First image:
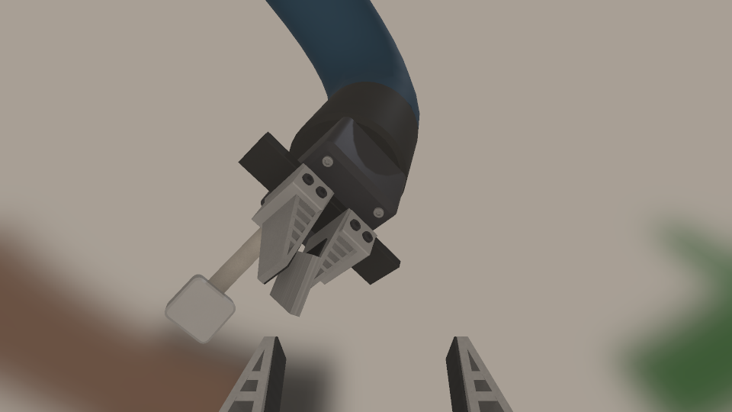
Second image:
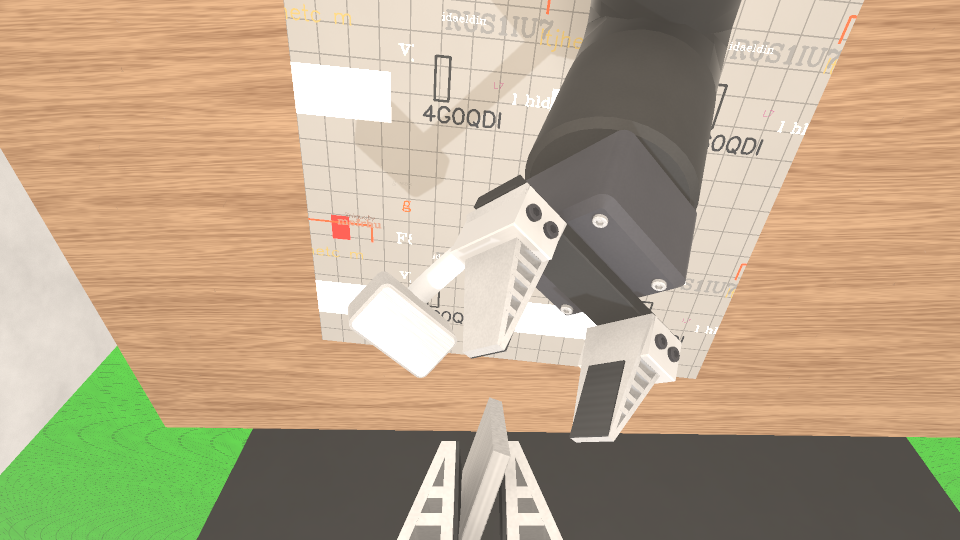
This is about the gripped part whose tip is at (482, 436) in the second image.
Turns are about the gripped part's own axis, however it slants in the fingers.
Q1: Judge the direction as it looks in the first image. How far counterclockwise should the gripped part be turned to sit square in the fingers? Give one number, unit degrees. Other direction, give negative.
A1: -20

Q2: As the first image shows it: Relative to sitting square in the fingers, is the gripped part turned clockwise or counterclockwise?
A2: counterclockwise

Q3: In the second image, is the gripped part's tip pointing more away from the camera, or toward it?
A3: away
